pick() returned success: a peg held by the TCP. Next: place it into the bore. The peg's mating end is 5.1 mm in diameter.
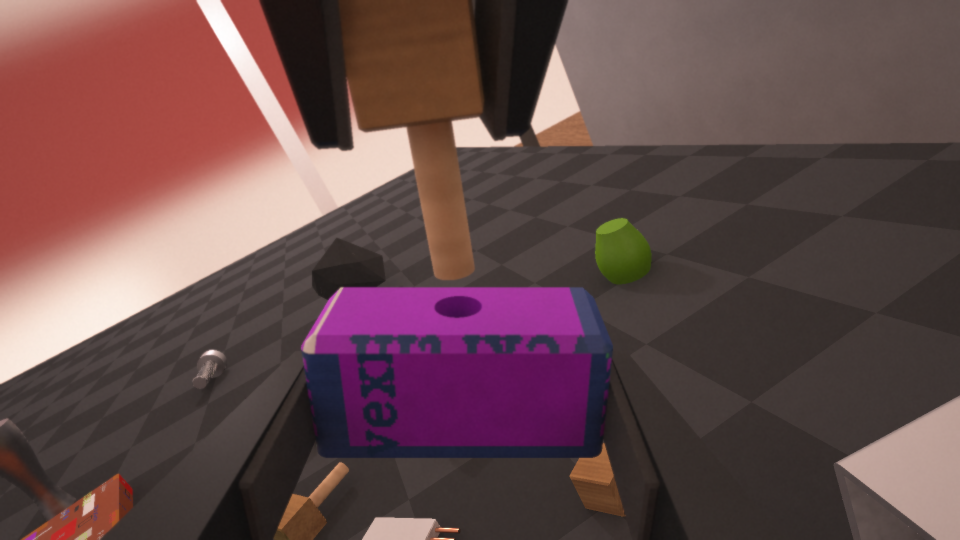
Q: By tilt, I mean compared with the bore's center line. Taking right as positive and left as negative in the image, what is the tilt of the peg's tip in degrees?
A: 8°
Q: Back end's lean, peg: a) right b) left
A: b
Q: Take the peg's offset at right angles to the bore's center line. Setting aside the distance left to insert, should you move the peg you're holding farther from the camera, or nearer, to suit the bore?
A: Farther
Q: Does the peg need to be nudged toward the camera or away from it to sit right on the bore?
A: Away from it
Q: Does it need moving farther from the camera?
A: Yes.
